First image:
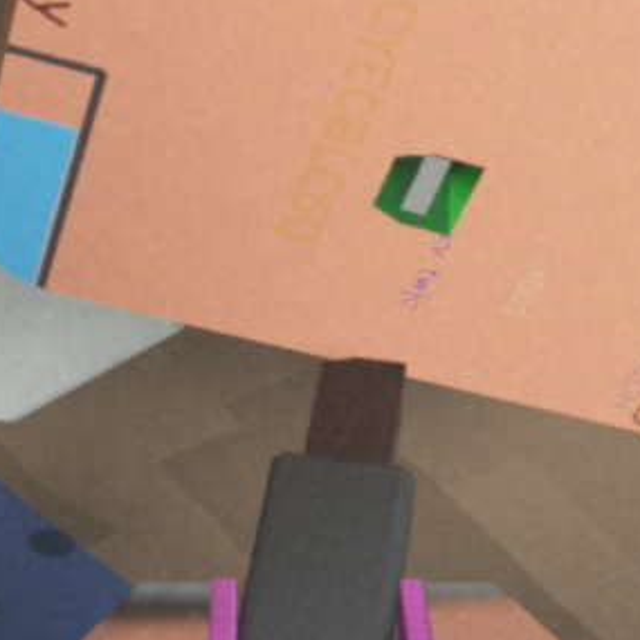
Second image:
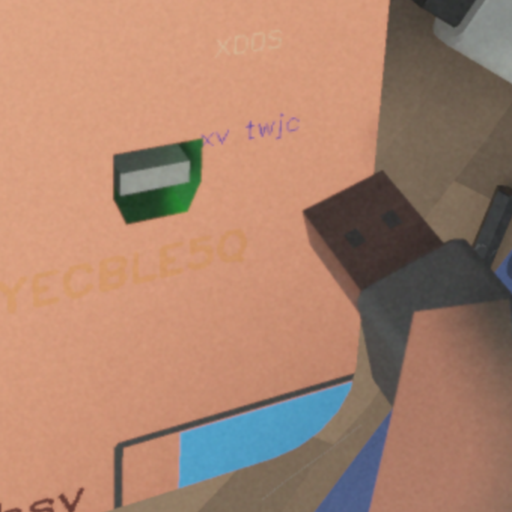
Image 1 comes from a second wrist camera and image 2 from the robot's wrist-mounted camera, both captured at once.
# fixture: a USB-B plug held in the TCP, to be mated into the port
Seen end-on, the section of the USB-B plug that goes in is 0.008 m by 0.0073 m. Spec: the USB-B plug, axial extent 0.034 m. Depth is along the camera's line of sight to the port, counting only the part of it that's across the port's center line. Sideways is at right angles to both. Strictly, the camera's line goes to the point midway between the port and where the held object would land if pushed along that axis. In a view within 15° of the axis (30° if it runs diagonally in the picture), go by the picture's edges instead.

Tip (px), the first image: (363, 386)
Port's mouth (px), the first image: (425, 192)
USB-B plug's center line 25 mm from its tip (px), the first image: (319, 622)
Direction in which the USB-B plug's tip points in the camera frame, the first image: [0.16, -0.83, 0.53]
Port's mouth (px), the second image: (158, 182)
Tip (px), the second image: (347, 216)
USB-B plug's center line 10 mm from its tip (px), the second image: (403, 290)
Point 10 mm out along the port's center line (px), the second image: (197, 242)
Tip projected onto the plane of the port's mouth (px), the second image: (299, 160)
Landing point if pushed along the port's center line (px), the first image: (364, 300)
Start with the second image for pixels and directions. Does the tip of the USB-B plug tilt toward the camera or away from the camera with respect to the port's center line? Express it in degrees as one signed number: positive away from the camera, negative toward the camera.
-7
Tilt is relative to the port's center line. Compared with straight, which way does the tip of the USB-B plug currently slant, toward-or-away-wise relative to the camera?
Toward the camera
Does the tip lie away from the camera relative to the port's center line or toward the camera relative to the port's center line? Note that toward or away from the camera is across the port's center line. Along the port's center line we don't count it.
Away
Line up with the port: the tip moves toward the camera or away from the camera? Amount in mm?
Toward, 8.0 mm
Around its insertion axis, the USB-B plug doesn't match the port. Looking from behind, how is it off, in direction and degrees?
Counter-clockwise by 17°
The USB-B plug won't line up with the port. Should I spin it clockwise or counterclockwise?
Spin it 17° clockwise.
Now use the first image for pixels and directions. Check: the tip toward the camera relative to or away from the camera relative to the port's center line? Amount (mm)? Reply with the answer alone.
Away, 12.8 mm
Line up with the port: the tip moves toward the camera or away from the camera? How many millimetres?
Toward, 12.8 mm
